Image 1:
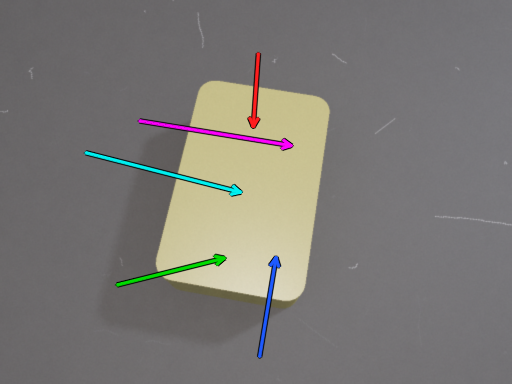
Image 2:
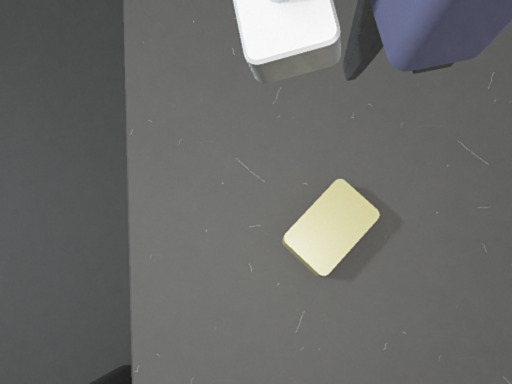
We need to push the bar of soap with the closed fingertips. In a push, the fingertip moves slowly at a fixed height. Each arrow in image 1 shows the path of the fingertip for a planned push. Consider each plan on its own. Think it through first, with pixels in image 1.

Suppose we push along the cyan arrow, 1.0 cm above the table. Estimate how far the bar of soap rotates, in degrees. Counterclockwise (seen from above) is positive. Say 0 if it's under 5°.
Center of mass: (248, 192)
Path: (86, 152) to (240, 192)
The line of the push goes through the center of mass.
That leaves almost no lever to turn it.
Answer: 0

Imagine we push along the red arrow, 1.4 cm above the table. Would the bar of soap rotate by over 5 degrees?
Center of mass: (248, 192)
Path: (258, 53) to (253, 126)
The line of the push goes through the center of mass.
That leaves almost no lever to turn it.
Answer: No.
